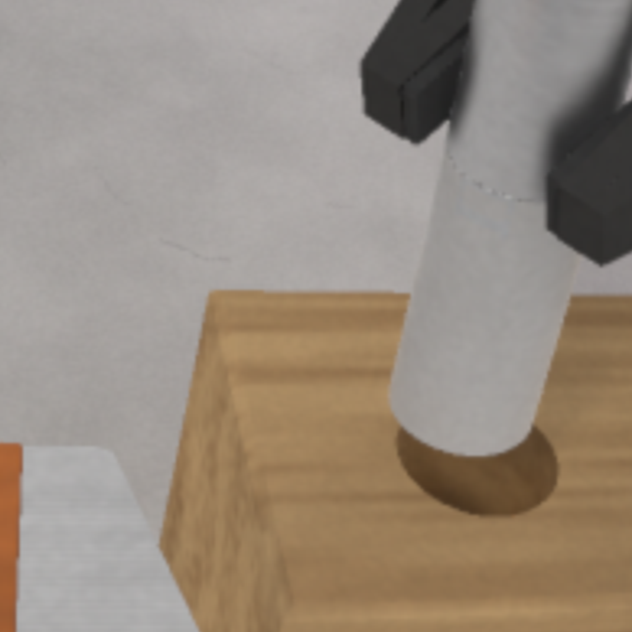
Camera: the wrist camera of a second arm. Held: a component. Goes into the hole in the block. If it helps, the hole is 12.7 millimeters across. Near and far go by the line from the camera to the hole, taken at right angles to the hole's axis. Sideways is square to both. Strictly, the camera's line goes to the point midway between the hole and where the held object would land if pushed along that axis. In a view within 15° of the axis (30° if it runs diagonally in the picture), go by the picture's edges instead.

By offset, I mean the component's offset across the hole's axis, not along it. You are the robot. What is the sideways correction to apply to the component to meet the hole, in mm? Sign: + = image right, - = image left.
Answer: +2.3 mm
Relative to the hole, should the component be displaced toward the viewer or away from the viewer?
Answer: Away from the viewer
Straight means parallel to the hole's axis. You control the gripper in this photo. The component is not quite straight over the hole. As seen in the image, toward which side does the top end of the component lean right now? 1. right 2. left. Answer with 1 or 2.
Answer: 2
